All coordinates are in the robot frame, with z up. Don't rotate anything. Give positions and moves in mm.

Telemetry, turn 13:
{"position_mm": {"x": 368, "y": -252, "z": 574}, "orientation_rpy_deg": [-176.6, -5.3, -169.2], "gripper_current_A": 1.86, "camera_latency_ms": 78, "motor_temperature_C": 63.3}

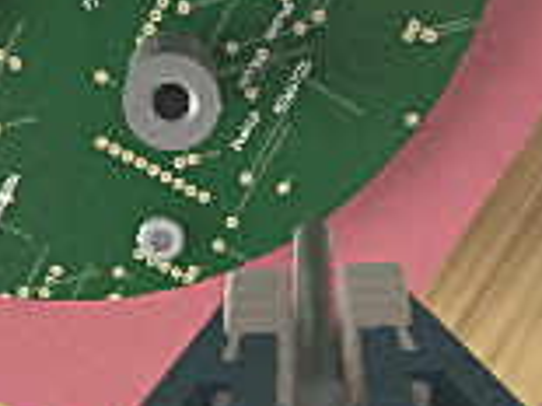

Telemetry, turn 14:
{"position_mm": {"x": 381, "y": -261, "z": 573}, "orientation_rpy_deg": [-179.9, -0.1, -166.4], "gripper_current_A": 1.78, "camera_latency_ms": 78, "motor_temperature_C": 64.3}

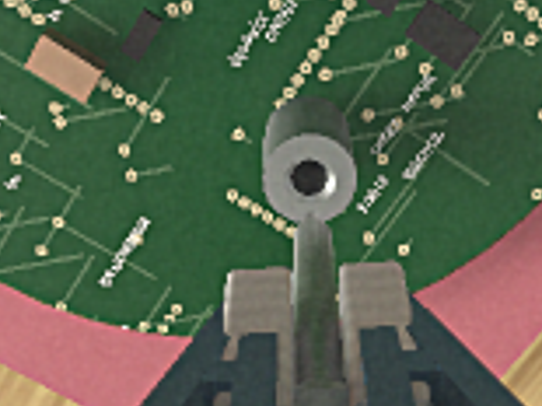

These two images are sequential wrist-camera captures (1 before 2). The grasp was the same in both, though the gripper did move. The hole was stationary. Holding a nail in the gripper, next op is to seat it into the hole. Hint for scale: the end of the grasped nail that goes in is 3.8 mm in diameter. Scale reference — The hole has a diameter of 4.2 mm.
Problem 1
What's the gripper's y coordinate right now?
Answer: -261 mm
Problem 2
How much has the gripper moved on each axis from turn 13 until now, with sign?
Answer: {"x": 13, "y": -9, "z": -1}
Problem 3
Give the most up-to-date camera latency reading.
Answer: 78 ms
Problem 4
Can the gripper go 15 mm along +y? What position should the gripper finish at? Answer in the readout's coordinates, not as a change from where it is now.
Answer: {"x": 381, "y": -246, "z": 573}
